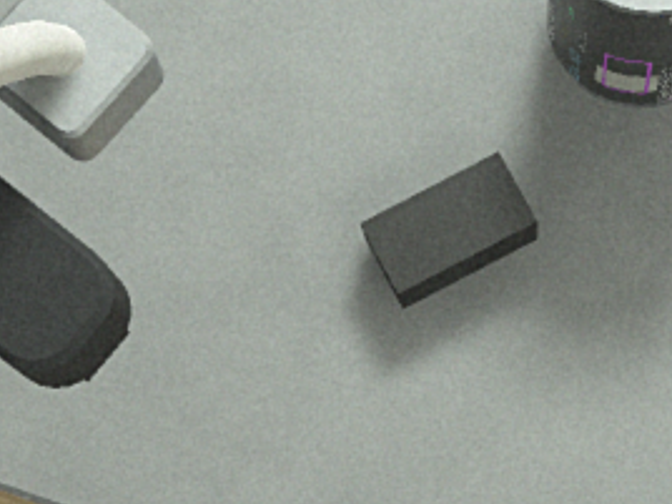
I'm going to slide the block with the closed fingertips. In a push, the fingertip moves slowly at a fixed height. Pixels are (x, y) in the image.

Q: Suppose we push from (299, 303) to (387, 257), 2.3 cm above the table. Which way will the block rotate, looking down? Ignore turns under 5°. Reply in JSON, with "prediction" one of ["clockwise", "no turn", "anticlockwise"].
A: {"prediction": "no turn"}
